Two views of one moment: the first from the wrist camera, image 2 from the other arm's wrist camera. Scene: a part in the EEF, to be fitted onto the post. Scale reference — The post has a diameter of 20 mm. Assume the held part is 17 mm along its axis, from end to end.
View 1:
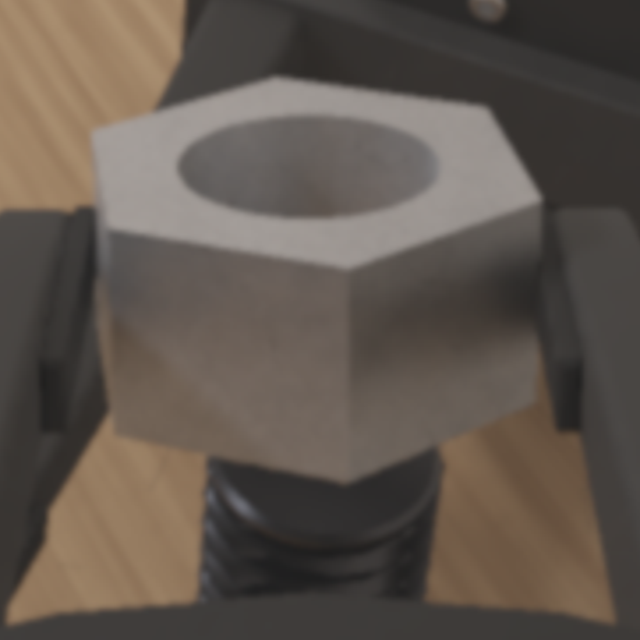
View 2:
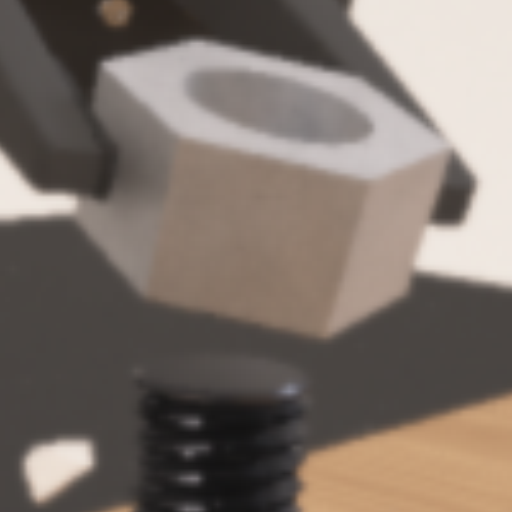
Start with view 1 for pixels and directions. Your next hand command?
Tilt the part's back end 5 degrees to the right and 17 degrees toward the viewer, pivoting on its lower end. Shift the part 2 mm to the right and 3 mm away from the viewer. Then slide it straight on.
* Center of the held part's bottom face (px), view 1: (308, 364)
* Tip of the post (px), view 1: (326, 449)
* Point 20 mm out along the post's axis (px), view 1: (345, 267)
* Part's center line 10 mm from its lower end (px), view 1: (308, 247)
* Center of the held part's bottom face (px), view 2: (240, 258)
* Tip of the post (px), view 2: (223, 372)
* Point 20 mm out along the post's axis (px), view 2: (233, 183)
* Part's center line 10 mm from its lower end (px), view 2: (261, 170)
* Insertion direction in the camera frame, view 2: [-0.05, 0.93, 0.36]
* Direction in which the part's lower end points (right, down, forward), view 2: [-0.21, 0.79, 0.57]
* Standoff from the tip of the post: 12 mm
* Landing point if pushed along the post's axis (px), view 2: (234, 366)
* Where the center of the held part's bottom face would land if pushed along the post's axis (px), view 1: (298, 470)
